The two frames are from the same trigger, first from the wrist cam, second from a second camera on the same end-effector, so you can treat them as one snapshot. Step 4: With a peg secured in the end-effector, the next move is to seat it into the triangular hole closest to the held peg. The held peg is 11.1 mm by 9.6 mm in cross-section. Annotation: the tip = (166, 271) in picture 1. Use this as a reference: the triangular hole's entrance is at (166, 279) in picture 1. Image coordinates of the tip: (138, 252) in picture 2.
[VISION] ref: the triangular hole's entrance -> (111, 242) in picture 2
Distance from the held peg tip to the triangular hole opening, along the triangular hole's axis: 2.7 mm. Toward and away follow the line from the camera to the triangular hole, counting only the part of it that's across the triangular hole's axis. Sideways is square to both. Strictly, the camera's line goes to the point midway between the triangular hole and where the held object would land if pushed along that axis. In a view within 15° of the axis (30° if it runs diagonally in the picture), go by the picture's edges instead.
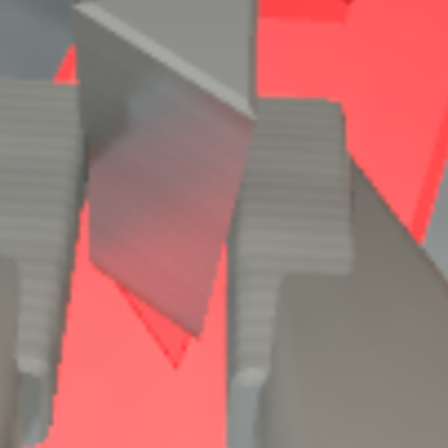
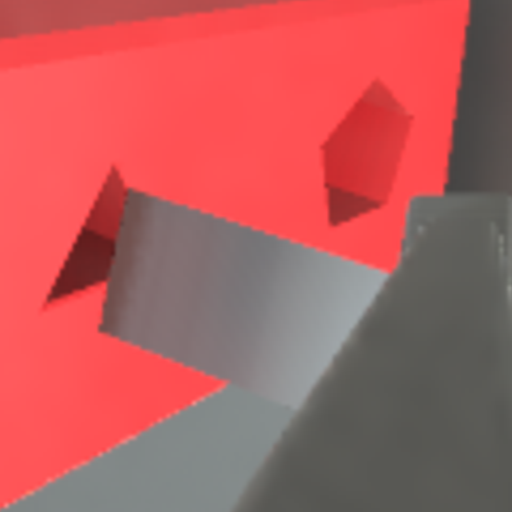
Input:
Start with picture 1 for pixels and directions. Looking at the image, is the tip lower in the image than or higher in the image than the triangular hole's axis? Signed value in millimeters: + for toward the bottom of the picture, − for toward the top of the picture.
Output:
0
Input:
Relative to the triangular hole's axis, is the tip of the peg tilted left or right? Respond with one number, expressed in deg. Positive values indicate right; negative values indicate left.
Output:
-2
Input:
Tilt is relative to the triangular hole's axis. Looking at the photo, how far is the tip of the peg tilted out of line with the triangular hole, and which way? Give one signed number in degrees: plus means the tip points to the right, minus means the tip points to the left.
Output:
-2°
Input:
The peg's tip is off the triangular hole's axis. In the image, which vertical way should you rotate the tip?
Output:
Up
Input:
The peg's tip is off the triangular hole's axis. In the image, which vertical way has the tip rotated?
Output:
Down
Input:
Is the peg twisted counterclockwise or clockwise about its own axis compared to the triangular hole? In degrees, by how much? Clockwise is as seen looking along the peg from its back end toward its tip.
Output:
Counterclockwise, 19°
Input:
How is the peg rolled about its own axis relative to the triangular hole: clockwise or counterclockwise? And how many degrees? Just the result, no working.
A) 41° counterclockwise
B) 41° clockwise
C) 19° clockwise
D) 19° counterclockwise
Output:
D
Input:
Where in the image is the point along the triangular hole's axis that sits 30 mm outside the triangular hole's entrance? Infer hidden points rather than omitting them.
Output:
(166, 190)
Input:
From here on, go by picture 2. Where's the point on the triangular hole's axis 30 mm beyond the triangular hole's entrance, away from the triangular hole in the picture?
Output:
(434, 377)
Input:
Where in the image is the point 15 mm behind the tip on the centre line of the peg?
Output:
(301, 310)
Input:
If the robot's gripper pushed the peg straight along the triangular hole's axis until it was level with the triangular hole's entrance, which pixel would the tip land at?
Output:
(112, 241)
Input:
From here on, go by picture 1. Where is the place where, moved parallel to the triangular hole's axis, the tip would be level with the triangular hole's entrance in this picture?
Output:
(166, 277)
